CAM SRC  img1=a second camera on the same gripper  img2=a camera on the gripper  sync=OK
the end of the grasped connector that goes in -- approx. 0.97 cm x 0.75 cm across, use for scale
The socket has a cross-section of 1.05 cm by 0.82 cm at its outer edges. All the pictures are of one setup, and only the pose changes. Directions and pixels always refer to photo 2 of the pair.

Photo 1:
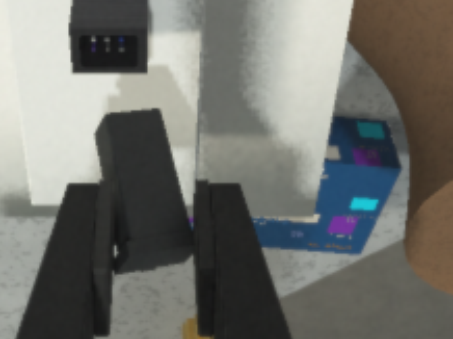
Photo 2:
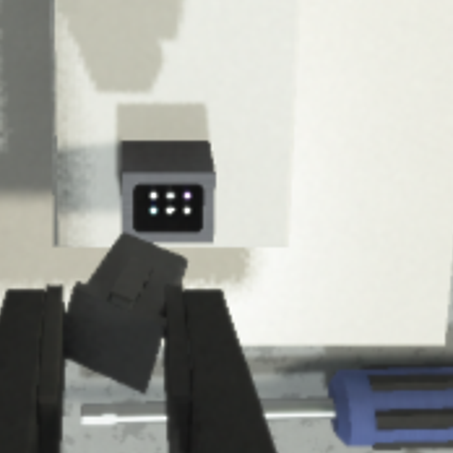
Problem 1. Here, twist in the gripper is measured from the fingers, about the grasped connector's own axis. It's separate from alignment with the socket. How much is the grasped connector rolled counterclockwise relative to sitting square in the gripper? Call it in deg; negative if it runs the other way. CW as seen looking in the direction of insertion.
-17

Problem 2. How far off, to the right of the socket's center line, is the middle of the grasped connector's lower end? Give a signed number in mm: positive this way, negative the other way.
-3.6

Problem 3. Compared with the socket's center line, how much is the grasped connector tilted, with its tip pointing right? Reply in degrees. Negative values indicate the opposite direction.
13
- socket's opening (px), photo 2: (168, 208)

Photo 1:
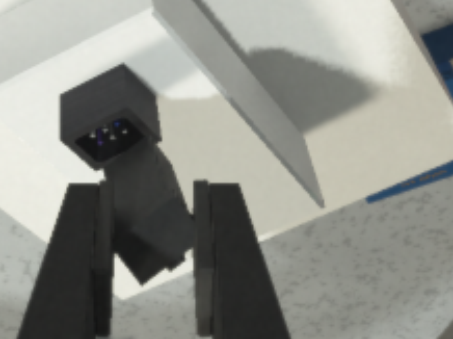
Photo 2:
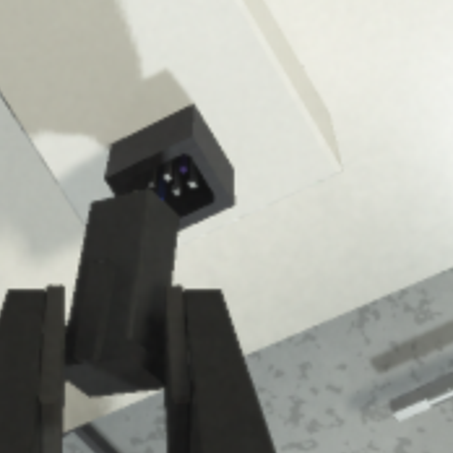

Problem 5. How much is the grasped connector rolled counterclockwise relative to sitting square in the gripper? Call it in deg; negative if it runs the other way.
35

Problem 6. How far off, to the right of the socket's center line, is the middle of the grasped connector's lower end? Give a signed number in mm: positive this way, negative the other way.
-4.2

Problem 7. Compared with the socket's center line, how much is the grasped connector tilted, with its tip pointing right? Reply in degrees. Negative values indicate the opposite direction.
1
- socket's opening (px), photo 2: (169, 192)

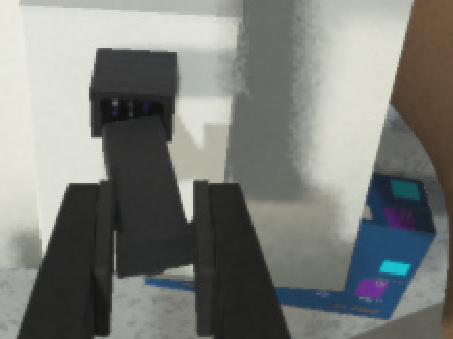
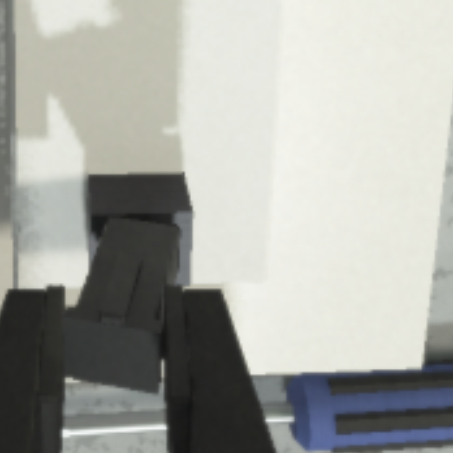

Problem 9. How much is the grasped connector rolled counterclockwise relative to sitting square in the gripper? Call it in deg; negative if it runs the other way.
-2

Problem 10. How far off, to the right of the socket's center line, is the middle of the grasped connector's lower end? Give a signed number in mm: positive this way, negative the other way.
0.3

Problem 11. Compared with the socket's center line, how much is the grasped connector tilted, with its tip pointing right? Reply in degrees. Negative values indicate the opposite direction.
15
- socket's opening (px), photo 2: (141, 250)

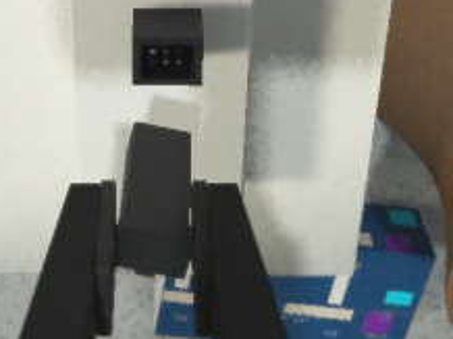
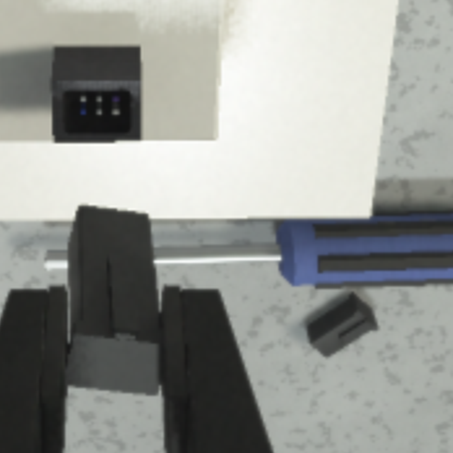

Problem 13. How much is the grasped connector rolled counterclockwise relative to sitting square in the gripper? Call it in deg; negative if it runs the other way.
-12

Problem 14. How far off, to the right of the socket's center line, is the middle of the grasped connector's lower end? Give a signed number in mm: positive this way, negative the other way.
1.6

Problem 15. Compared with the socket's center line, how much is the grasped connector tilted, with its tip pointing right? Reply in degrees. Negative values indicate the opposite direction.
-2
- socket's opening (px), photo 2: (97, 112)
